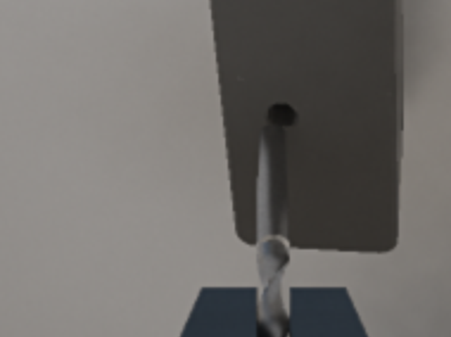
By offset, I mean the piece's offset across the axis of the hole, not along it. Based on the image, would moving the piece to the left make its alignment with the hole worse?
Yes
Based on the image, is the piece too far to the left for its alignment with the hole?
Yes
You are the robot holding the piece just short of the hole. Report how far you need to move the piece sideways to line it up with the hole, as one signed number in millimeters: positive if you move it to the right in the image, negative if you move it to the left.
+1 mm
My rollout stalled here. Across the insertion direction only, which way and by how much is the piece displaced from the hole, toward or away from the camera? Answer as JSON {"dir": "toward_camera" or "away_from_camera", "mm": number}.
{"dir": "away_from_camera", "mm": 2}
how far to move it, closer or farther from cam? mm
closer, 2 mm
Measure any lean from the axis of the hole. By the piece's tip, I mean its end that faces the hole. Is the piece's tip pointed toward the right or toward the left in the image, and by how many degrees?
Toward the left, 9°
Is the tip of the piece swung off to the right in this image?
No.
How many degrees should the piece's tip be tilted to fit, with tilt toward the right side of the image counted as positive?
9°
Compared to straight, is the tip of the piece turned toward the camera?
No
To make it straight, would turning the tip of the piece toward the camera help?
Yes
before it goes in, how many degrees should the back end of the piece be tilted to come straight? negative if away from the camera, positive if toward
-3°
